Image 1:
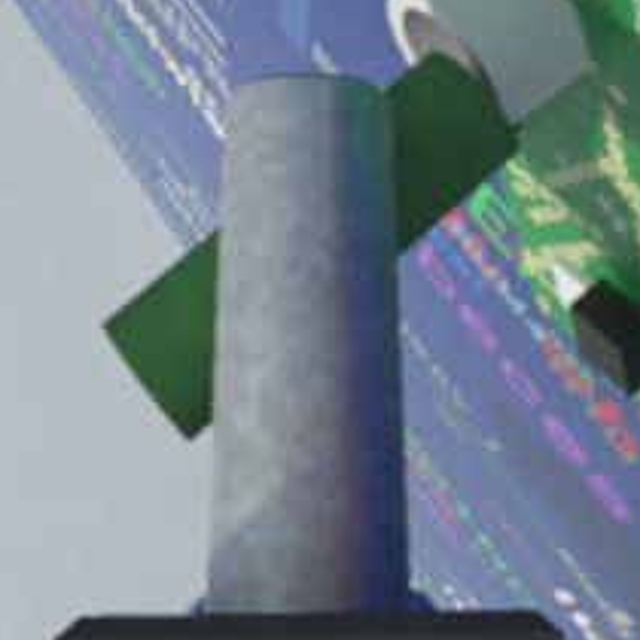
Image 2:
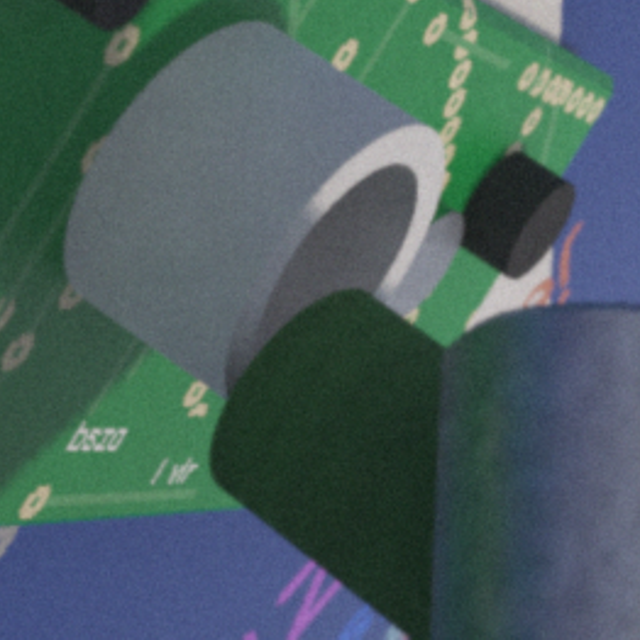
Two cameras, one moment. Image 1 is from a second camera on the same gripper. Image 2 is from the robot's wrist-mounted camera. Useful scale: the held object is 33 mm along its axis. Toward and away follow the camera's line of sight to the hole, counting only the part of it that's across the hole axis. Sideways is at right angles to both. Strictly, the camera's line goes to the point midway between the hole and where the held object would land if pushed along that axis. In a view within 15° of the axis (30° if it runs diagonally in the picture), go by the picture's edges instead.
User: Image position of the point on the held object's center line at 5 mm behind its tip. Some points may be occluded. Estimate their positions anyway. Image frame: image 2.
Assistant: [380, 453]

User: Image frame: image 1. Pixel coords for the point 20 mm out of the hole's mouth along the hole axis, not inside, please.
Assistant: [249, 201]

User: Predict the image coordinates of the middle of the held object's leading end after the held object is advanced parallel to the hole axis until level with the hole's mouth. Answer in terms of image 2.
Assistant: [275, 375]

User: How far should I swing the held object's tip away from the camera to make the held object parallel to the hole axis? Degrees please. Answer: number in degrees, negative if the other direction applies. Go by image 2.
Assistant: -5.7

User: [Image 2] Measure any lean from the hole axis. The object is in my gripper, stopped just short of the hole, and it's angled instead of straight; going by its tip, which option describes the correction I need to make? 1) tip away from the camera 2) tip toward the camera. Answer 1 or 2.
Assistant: 2

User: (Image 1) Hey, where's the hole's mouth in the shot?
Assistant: [443, 63]

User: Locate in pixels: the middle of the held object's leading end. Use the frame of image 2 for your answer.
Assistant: [297, 390]

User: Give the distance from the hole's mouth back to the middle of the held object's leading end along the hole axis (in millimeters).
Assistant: 1.3 mm

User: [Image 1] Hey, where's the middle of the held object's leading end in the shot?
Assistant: [472, 102]

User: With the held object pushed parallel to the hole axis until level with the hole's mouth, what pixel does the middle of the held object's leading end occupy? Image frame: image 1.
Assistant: [484, 93]

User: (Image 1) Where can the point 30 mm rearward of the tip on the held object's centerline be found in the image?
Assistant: [175, 356]

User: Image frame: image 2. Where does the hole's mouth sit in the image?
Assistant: [339, 269]

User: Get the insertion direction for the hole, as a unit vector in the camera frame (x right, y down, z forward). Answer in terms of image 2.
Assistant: [-0.81, -0.50, 0.30]

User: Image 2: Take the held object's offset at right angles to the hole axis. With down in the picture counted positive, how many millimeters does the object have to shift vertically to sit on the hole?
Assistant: -5.4 mm

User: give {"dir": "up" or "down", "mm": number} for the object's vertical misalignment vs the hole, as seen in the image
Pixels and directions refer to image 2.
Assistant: {"dir": "down", "mm": 5.4}

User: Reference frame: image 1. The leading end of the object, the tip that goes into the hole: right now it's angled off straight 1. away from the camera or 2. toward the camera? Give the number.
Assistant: 2

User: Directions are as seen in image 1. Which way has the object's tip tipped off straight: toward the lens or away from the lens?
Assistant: Toward the lens, by 4.1°.
